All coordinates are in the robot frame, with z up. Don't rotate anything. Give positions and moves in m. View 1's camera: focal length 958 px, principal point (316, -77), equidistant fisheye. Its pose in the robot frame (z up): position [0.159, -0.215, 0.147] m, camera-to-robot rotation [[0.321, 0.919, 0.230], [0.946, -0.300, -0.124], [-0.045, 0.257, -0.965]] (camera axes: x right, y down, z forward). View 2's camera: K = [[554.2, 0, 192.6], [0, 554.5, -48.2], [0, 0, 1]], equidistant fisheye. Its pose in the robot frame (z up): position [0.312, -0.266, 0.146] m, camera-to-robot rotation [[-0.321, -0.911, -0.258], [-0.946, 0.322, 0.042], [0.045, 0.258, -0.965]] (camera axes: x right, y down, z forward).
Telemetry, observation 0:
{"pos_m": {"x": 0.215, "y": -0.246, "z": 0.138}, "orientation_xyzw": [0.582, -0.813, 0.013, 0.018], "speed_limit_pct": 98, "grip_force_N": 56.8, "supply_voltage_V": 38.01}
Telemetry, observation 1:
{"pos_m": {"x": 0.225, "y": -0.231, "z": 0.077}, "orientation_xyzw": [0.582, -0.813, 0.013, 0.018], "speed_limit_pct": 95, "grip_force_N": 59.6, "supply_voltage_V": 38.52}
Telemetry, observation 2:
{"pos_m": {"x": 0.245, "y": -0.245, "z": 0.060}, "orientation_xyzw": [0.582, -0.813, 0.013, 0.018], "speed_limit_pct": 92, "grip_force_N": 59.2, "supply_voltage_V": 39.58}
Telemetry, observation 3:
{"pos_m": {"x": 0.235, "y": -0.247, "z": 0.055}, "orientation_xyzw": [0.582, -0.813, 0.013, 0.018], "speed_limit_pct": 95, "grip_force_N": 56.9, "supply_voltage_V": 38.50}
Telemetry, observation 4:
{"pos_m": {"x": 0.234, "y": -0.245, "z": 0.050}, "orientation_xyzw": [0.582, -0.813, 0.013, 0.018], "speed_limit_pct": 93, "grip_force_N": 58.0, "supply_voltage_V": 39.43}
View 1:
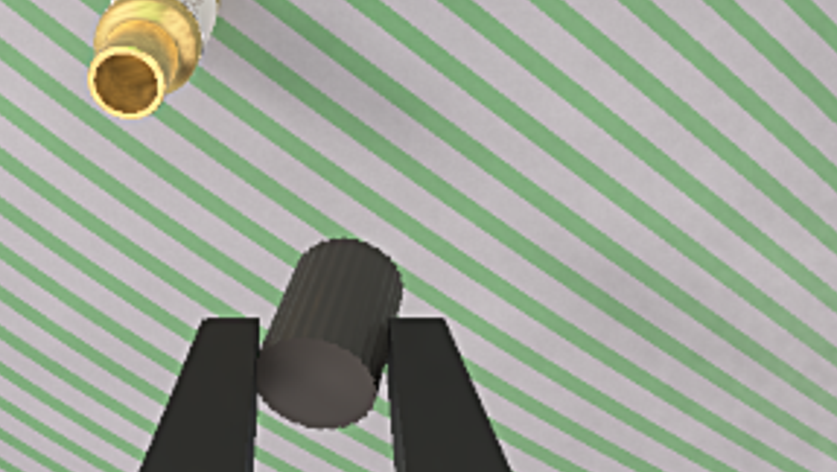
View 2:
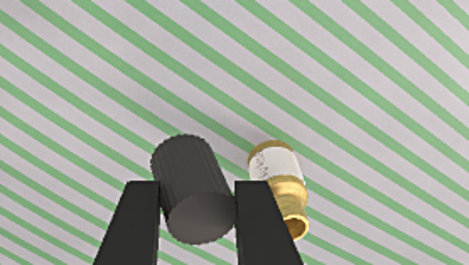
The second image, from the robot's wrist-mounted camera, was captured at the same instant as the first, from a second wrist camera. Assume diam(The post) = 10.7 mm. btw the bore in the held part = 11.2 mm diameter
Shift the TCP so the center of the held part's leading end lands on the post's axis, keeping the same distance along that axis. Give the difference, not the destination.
{"x": -0.037, "y": -0.019, "z": 0.000}
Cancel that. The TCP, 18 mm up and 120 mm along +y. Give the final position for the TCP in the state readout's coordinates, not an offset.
{"x": 0.234, "y": -0.125, "z": 0.068}
